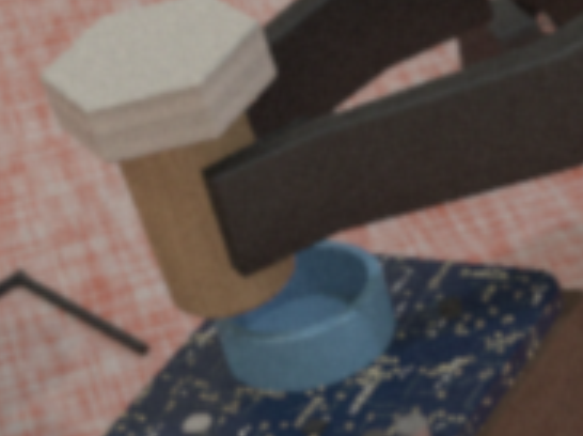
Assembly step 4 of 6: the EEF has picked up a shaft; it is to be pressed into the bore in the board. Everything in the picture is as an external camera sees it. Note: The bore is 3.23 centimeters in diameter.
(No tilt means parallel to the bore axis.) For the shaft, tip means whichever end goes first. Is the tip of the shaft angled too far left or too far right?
Too far right
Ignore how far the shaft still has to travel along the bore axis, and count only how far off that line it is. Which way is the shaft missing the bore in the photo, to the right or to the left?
It's missing it to the left.
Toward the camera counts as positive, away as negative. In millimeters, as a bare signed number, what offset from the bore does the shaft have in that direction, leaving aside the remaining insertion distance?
5
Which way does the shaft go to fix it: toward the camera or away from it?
Away from the camera, 5 mm.
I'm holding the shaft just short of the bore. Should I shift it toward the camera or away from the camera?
I should shift it away from the camera.
